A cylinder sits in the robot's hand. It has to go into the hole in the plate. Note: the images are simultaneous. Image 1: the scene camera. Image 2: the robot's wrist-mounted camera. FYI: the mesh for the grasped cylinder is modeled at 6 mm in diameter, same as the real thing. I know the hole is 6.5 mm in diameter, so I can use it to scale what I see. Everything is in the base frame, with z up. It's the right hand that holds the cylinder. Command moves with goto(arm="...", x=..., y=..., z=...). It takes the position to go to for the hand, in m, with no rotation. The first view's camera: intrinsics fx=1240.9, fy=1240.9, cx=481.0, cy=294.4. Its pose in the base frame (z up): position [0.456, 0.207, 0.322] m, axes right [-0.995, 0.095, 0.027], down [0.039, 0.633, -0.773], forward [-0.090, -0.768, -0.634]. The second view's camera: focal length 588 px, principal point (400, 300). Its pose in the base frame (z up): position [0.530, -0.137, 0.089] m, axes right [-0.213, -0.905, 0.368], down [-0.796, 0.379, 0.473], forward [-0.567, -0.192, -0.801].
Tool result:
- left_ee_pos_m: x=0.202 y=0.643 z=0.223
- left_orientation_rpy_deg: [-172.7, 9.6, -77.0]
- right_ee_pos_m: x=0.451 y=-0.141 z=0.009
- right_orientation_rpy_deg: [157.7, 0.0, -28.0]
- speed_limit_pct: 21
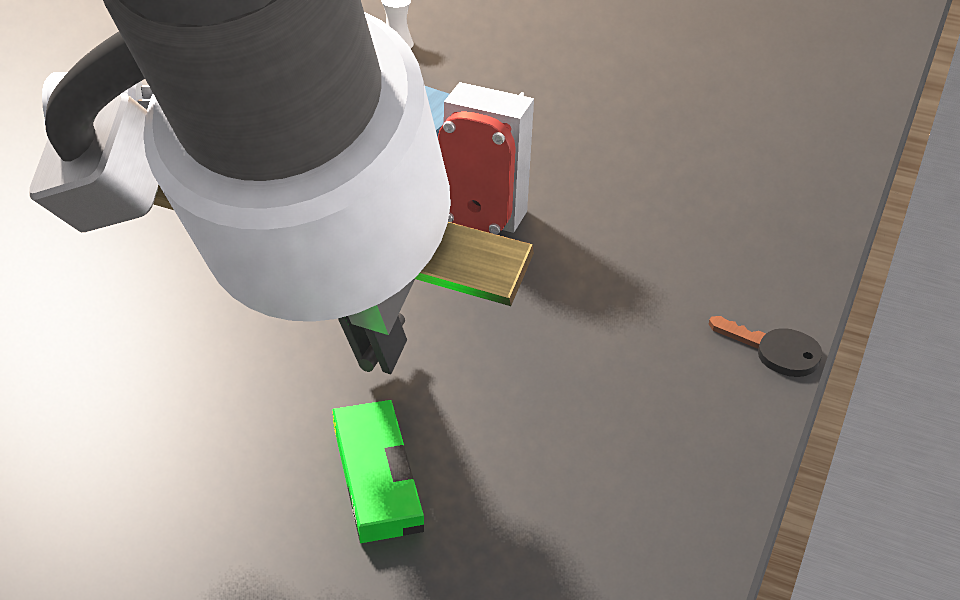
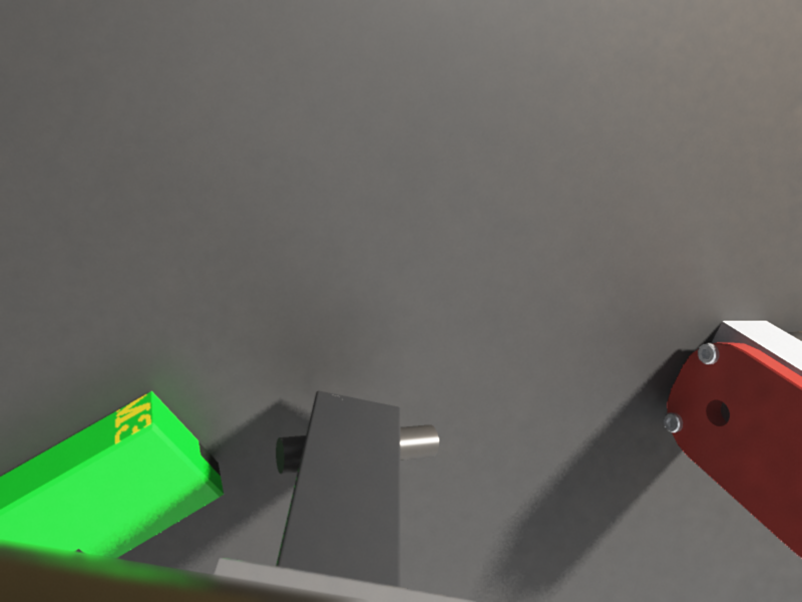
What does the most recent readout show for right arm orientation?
[157.7, 0.0, -28.0]

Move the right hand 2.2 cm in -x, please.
goto(arm="right", x=0.429, y=-0.141, z=0.009)

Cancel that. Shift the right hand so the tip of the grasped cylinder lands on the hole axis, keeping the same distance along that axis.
goto(arm="right", x=0.451, y=-0.141, z=0.009)
